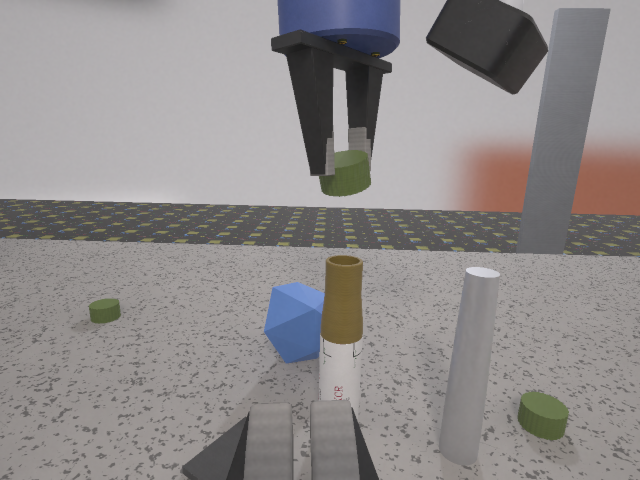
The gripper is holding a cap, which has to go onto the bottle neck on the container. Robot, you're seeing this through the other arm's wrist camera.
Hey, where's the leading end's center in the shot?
(346, 186)
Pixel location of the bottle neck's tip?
(344, 260)
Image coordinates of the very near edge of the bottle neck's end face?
(344, 265)
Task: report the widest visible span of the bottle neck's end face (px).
36
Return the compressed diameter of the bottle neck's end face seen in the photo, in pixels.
11
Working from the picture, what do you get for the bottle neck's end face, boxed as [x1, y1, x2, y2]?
[326, 255, 362, 265]
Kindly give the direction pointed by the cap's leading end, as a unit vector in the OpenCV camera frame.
[0.18, 0.85, 0.49]
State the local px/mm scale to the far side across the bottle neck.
0.5
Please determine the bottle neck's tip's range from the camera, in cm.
24.3 cm
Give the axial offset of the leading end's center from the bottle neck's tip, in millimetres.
47
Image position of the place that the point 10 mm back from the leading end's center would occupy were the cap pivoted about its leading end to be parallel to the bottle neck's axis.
(346, 169)
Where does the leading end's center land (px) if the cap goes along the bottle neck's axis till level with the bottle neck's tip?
(343, 259)
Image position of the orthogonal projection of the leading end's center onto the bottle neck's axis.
(347, 186)
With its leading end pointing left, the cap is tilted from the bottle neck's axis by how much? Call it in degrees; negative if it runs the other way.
-10
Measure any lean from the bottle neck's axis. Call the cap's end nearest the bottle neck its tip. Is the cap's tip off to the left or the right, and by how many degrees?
The right, 10°
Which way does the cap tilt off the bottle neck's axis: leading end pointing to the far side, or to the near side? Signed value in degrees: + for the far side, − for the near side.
16
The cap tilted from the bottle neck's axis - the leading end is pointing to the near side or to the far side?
Far side
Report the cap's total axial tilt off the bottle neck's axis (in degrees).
19
